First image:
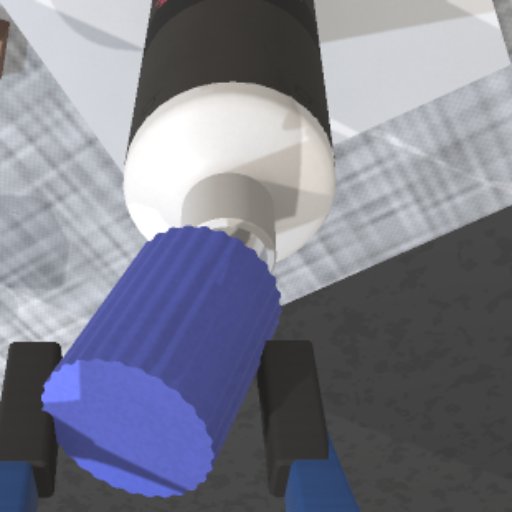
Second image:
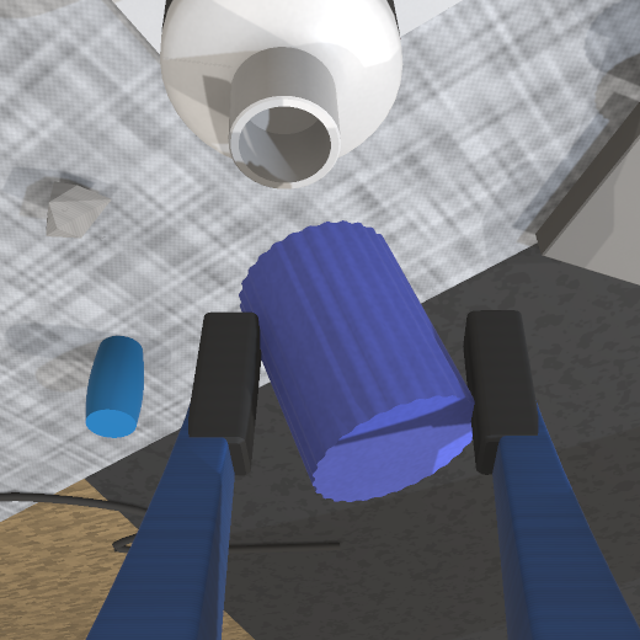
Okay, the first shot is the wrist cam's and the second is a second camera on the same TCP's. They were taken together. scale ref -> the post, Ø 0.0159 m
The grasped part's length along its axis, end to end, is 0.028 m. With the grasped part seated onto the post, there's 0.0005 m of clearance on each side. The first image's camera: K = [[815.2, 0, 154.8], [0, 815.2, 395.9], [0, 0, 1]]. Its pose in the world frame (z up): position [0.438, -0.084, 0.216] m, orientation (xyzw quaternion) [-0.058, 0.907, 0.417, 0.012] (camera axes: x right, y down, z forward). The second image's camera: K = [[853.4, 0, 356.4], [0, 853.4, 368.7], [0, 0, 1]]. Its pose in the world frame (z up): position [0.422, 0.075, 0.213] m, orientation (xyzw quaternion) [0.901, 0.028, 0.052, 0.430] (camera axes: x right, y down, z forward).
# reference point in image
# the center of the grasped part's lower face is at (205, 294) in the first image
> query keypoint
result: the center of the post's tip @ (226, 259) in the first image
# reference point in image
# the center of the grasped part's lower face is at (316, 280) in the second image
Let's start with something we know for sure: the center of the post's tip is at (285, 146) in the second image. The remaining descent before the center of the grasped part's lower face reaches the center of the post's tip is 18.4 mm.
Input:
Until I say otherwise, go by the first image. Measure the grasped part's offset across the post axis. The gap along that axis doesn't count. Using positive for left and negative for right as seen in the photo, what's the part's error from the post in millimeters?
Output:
+3.0 mm
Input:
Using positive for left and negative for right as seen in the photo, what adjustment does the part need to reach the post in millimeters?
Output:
-3.0 mm
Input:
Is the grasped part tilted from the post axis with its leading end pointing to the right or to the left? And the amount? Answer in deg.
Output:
18° right
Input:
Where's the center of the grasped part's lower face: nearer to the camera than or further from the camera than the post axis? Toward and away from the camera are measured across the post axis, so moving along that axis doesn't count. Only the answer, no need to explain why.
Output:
nearer
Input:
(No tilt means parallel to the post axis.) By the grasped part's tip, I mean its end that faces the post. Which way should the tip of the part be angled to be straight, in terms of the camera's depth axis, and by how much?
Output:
Toward the camera, 5°
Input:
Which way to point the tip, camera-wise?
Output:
Toward the camera.
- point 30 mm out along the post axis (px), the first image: (224, 399)
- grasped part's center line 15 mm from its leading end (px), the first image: (166, 361)
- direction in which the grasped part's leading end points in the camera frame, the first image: [0.37, -0.65, 0.66]
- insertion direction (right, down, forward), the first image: [0.07, -0.75, 0.65]
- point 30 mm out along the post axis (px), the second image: (289, 300)
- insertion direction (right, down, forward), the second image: [-0.07, -0.78, 0.63]
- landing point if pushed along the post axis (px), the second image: (311, 193)
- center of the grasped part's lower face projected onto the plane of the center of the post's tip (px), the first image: (209, 214)
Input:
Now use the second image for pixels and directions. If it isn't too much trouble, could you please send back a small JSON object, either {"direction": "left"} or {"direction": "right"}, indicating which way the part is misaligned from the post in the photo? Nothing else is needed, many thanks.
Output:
{"direction": "right"}
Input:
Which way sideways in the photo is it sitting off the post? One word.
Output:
right
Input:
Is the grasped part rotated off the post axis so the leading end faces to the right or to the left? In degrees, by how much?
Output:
18° left
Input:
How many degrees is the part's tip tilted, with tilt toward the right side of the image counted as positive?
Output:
-18°
